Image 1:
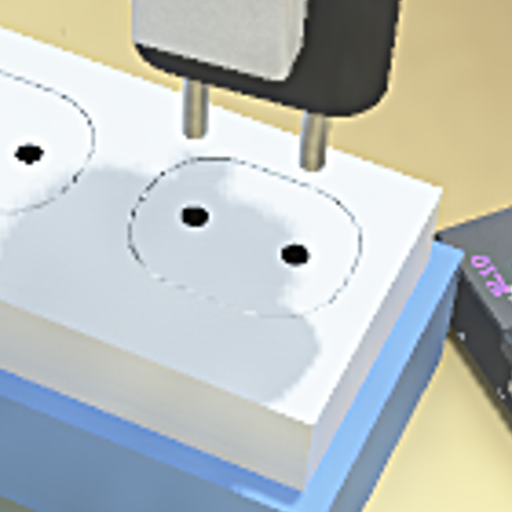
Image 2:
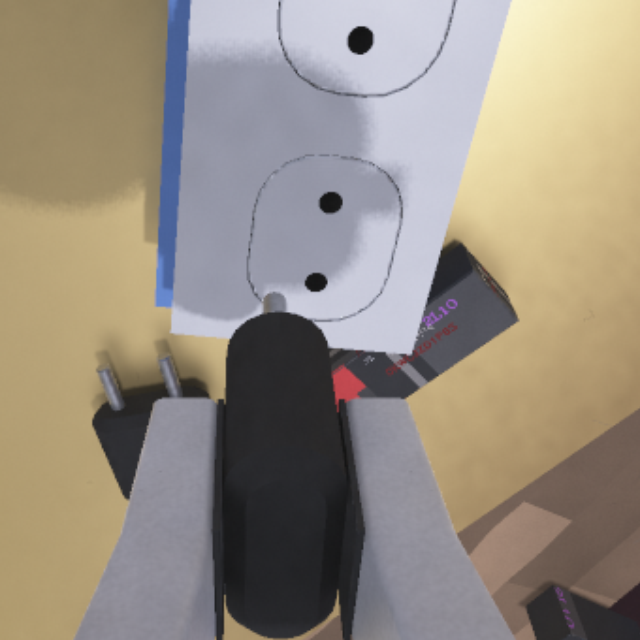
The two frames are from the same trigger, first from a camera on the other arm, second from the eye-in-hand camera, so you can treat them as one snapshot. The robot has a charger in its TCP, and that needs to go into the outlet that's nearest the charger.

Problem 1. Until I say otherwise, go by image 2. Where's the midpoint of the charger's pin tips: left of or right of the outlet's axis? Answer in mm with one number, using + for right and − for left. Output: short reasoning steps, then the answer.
Leading end at (273, 345), outlet at (323, 244)
Gap along the axis ≈ 33.9 mm
Pushed straight in, it lands at (269, 256)
Its miss has a component of 55.2 px left
Scale that way ≈ 4.64 px/mm
Offset = 55.2 / 4.64 = 11.9 mm
Answer: -11.9
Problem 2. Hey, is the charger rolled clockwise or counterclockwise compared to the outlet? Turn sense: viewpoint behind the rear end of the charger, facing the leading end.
counterclockwise
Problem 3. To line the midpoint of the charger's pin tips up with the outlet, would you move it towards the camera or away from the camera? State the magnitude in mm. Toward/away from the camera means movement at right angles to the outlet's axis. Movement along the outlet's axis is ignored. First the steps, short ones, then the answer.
Image 2: leading end at (273, 345), outlet at (323, 244)
Image 1: leading end at (252, 148), outlet at (244, 235)
Let g be the gap along the axis, d the offset away from image 2's camera, and s the offset to the right in image 2
s ≈ -11.9 mm
In image 2 it looks 16.6 mm out along the axis: 0.47 g + 0.88 d + 0.06 s = 16.6
In image 1 it looks 13.4 mm out along the axis: 0.66 g - 0.1 d + 0.74 s = 13.4
Solving: g = 33.9 mm, d = 1.6 mm
Answer: towards, 1.6 mm
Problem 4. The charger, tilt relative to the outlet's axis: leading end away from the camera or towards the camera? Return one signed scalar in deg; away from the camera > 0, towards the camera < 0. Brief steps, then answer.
If it were straight, the charger would be seen about 34° from end-on
It's seen about 34° from end-on
Its rear end leans 34 - 34 = 0°
Answer: 0
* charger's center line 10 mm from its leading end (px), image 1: (256, 101)
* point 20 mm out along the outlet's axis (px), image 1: (251, 154)
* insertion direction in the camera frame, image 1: [-0.03, 0.58, 0.81]
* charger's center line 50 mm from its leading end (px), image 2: (282, 548)
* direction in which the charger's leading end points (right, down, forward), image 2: [0.00, -0.63, 0.78]
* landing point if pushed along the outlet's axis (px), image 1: (240, 289)
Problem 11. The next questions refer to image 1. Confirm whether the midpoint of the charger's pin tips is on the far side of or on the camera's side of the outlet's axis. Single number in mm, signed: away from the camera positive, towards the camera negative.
-12.0
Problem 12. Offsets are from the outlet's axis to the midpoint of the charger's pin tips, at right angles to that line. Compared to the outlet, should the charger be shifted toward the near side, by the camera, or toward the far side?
Toward the far side, 12.0 mm.
